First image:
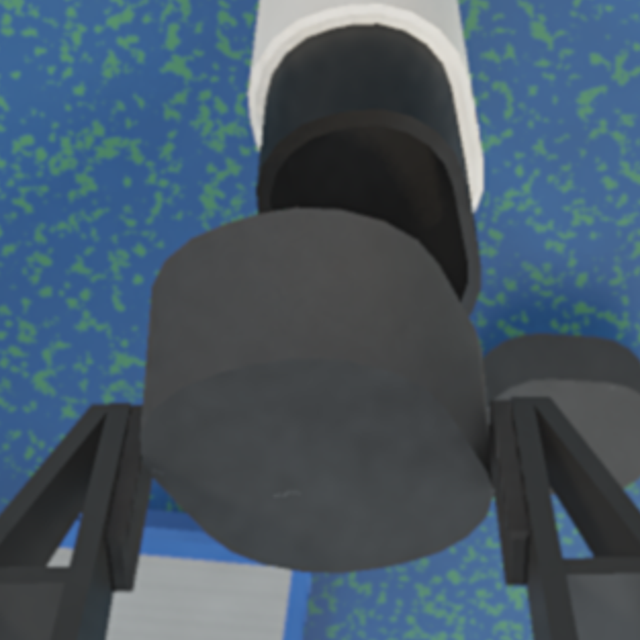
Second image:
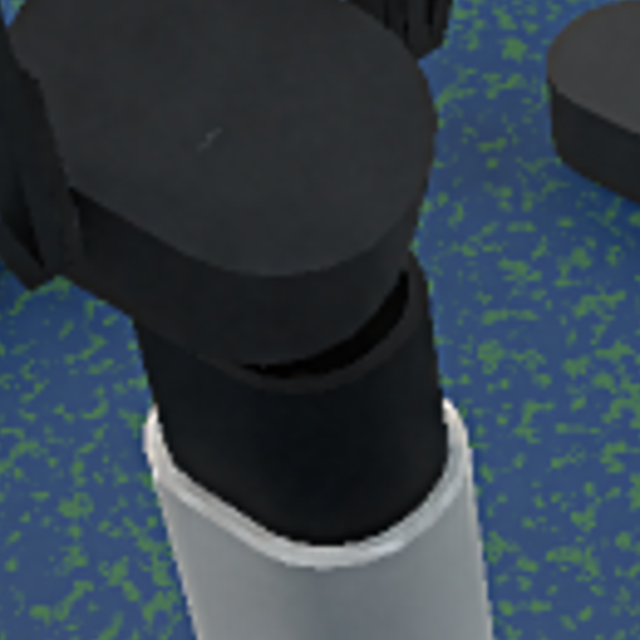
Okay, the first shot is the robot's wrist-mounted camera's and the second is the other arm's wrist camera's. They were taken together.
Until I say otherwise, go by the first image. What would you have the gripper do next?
Swing the grasped cover's rear end 20° toward the camera, pivoting on its leading end. Roll it 11° clockwise, as seen from its rear end. Shift the grasped cover 4.0 mm right and 0.8 mm toward the camera. Then guide it straight on.
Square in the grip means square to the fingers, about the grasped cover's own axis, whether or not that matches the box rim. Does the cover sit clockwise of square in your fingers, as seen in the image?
No
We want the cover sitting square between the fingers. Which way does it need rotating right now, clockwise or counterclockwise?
It needs rotating clockwise, by 21°.
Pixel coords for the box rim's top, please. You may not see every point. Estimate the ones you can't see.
(370, 240)
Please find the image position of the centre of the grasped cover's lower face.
(320, 330)
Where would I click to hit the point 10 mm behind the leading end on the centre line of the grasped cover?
(321, 440)
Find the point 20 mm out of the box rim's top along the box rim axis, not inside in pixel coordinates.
(374, 379)
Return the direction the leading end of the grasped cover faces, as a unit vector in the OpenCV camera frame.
[-0.02, -0.80, 0.61]
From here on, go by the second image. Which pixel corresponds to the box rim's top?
(274, 281)
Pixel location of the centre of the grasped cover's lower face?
(209, 195)
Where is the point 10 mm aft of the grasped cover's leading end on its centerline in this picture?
(218, 119)
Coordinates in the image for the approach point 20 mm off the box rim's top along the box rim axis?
(233, 78)
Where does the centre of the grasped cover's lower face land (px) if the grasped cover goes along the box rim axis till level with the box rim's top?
(236, 314)
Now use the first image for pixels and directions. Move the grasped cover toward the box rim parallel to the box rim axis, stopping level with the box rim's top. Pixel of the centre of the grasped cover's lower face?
(322, 249)
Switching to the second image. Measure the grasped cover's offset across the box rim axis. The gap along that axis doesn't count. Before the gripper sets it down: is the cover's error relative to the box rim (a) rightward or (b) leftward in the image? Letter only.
b
